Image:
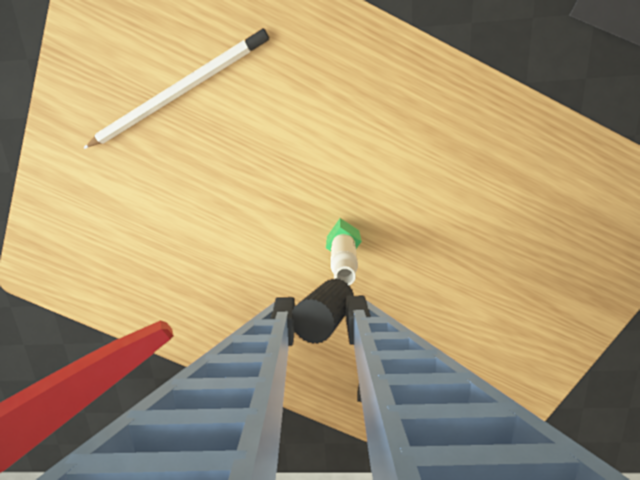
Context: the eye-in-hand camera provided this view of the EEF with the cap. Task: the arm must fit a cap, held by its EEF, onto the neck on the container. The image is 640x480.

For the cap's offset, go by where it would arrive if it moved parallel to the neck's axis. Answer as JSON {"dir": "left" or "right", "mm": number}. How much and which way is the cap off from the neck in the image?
{"dir": "left", "mm": 4.0}
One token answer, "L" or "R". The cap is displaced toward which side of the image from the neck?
L
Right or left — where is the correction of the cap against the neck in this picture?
Right
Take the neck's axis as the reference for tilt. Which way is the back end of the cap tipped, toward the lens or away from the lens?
Toward the lens
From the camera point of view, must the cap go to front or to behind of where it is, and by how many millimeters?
To behind, 2.5 mm
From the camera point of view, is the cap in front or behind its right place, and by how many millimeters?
In front, 2.5 mm
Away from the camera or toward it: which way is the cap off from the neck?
toward
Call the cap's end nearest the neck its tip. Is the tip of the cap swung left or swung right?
It's swung right.
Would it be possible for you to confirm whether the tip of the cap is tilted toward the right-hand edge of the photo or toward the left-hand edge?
It is tilted toward the right-hand edge.
